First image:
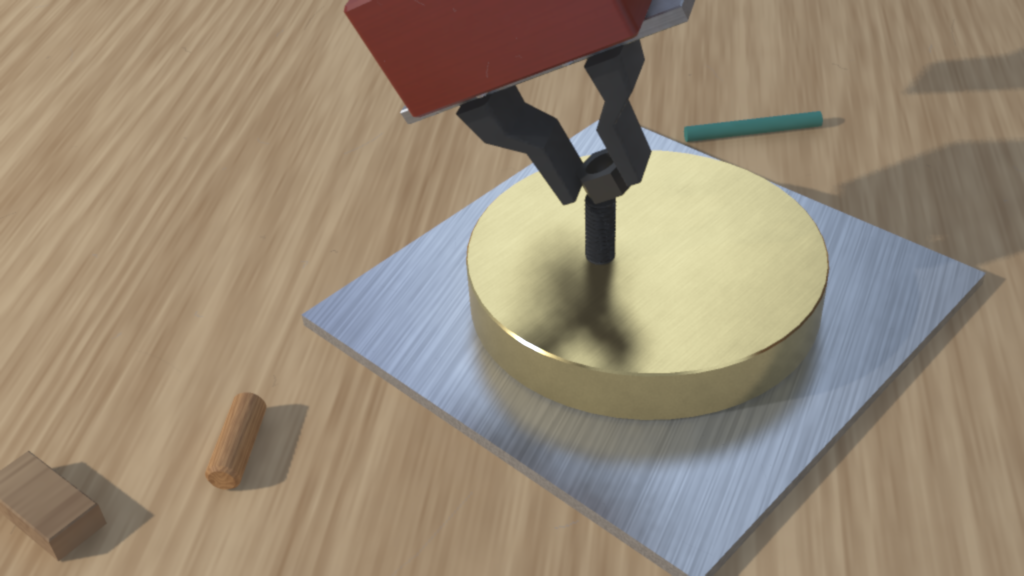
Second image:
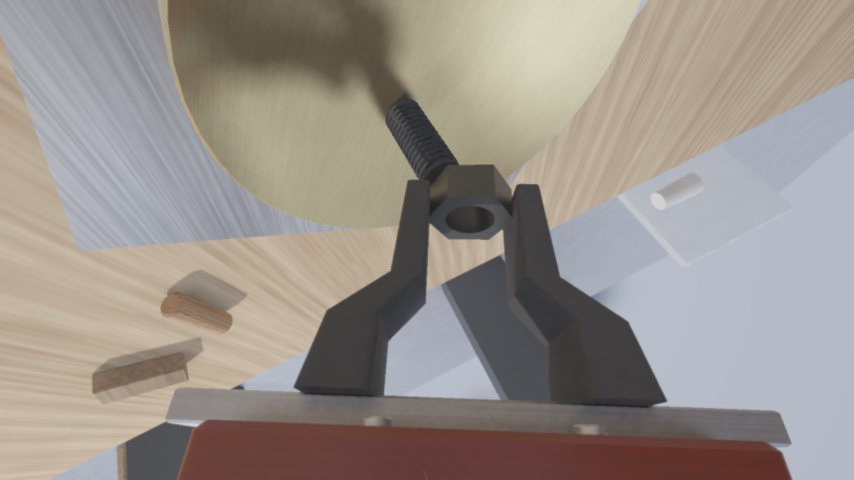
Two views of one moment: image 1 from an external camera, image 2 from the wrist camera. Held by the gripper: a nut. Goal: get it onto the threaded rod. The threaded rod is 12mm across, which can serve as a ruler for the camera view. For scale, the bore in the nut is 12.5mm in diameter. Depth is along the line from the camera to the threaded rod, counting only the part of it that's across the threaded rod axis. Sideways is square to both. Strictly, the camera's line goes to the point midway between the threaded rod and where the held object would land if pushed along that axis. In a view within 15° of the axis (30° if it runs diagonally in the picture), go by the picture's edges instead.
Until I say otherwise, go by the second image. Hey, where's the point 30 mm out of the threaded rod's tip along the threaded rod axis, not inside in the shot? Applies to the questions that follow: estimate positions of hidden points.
(498, 266)
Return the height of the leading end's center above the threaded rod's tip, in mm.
6.4 mm
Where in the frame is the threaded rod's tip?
(442, 177)
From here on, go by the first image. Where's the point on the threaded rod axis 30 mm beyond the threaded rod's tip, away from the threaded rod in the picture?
(600, 128)
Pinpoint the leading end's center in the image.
(613, 185)
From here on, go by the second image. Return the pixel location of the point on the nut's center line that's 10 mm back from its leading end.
(469, 219)
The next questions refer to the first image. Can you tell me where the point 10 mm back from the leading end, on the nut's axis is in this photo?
(601, 163)
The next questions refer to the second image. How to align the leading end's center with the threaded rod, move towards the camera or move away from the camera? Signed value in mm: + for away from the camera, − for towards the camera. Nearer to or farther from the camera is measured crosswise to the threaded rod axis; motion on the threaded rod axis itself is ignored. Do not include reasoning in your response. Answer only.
-2.1
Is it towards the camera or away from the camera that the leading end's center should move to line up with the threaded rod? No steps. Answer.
Towards
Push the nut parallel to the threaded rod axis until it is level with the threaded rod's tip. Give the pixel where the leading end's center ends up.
(458, 171)
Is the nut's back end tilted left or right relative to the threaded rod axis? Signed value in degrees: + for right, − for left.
-25
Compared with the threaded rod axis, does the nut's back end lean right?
No
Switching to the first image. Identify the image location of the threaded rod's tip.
(600, 197)
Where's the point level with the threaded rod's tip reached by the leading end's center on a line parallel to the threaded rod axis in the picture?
(613, 199)
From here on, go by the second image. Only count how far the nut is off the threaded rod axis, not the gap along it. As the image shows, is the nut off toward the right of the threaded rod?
Yes
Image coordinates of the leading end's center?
(469, 188)
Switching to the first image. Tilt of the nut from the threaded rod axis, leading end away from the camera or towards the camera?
Towards
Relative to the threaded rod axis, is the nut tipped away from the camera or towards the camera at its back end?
Away
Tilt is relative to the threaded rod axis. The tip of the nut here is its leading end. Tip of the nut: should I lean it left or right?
Left.
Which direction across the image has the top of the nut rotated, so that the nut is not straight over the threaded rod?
Left
